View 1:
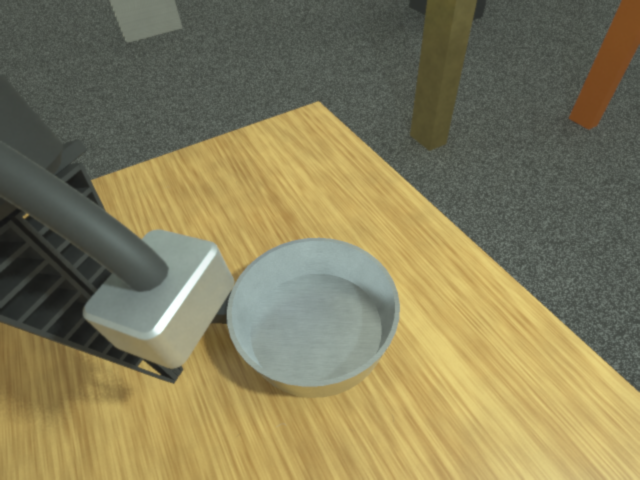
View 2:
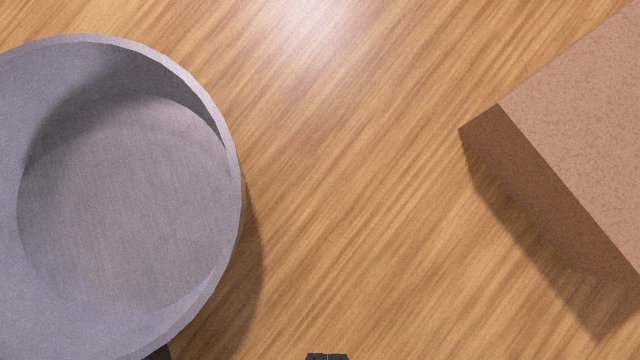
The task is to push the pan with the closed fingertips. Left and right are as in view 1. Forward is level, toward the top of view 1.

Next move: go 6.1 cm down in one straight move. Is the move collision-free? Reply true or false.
true
